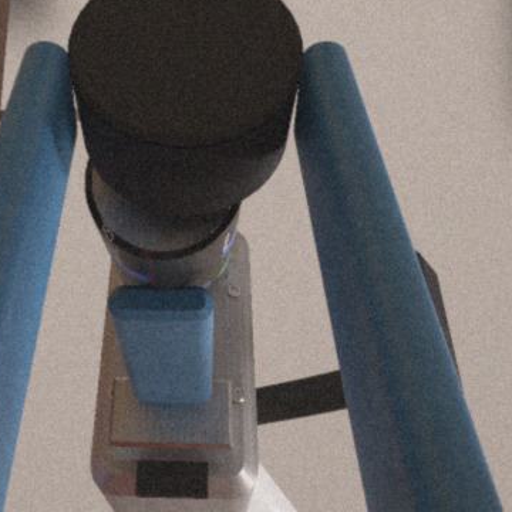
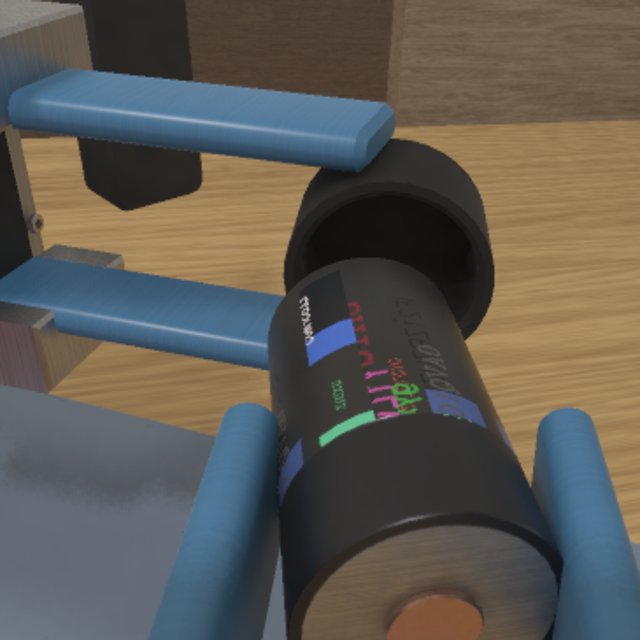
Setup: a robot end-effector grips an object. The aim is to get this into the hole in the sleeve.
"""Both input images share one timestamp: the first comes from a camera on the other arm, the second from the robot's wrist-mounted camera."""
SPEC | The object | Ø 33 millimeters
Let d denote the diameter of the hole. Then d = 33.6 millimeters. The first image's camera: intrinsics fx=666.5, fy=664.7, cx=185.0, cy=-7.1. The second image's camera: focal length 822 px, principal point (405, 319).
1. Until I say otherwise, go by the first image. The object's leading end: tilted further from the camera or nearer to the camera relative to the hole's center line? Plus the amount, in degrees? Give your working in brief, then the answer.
Leading end at (164, 175)
50 mm back along its center line: (171, 236)
If it were straight, that would be at (168, 273)
The difference has a component of 35.3 px further from the camera
At about 3.74 px/mm, that's 35.3 / 3.74 = 9.4 mm
Its rear end leans asin(9.4 / 50) = 11° that way, so its leading end points nearer to the camera
Final answer: 11 degrees nearer
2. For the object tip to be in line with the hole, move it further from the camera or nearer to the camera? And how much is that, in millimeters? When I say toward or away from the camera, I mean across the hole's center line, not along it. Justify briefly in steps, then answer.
The first image: leading end at (164, 175), hole at (185, 118)
The second image: leading end at (361, 340), hole at (389, 281)
Let g be the gap along the axis, d the offset away from the first image's camera, and s the offset to the right in the first image
s ≈ -4.5 mm
In the first image it looks 11.5 mm out along the axis: 0.56 g - 0.83 d - 0.03 s = 11.5
In the second image it looks -4.1 mm across the axis (right is positive): 1.0 d = -4.1
Solving: g = 14.2 mm, d = -4.1 mm
Final answer: 4.1 mm further
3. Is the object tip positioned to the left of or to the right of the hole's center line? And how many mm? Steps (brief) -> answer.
Leading end at (164, 175), hole at (185, 118)
Gap along the axis ≈ 14.3 mm
Pushed straight in, it lands at (162, 137)
Its miss has a component of 23.3 px to the left
Scale that way ≈ 5.2 px/mm
Offset = 23.3 / 5.2 = 4.5 mm
Final answer: 4.5 mm left
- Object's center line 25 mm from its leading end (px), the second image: (383, 427)
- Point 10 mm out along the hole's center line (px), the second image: (387, 308)
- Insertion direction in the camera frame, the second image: [0.01, -0.52, 0.86]
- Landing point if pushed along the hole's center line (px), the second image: (366, 300)
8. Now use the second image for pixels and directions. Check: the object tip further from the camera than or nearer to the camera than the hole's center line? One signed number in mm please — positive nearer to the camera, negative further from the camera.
-4.6
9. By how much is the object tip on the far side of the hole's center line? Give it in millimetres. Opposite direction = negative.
4.6
